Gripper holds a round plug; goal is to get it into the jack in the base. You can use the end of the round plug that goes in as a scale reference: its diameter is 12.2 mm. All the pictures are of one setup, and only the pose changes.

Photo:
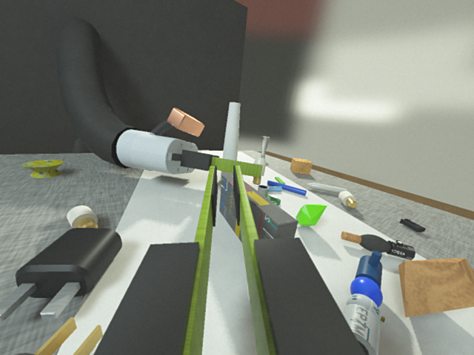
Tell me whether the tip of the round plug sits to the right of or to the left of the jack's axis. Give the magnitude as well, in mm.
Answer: left, 11.2 mm

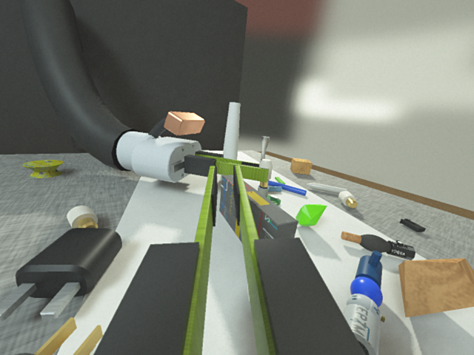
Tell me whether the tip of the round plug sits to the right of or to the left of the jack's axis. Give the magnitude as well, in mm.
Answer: right, 0.2 mm

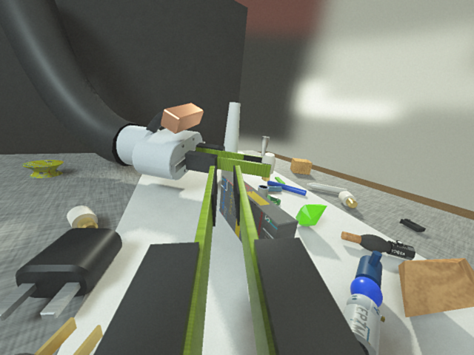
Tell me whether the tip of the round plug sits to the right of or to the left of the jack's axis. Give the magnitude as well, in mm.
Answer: right, 1.2 mm

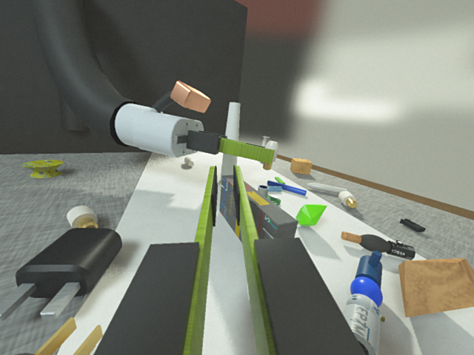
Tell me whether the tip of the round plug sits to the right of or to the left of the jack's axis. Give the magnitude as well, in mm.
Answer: 0.0 mm

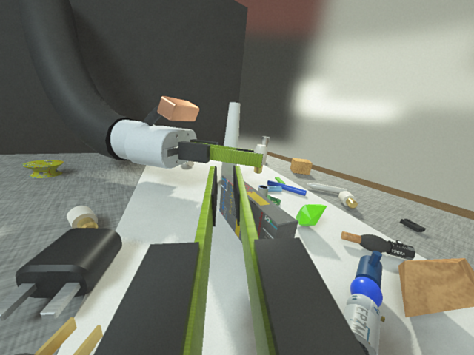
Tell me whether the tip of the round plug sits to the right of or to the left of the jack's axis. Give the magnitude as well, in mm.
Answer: left, 11.5 mm

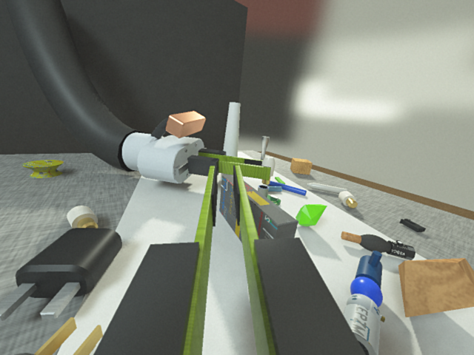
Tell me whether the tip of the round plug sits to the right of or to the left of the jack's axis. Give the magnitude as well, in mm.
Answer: right, 2.1 mm

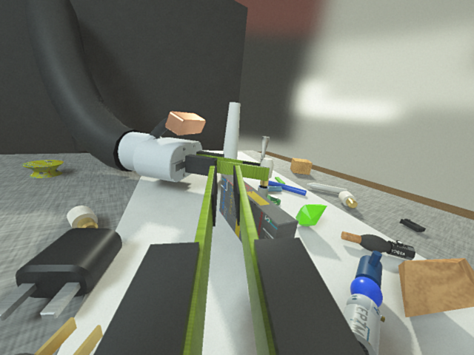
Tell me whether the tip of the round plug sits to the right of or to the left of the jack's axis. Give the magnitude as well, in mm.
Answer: 0.0 mm

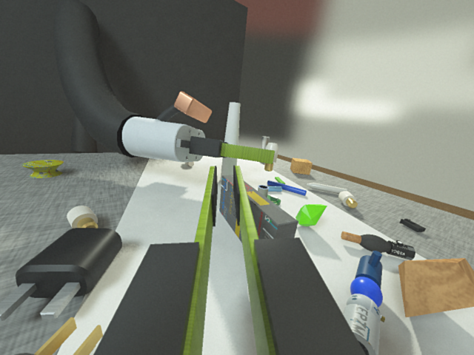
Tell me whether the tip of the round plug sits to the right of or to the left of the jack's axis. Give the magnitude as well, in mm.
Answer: right, 2.7 mm
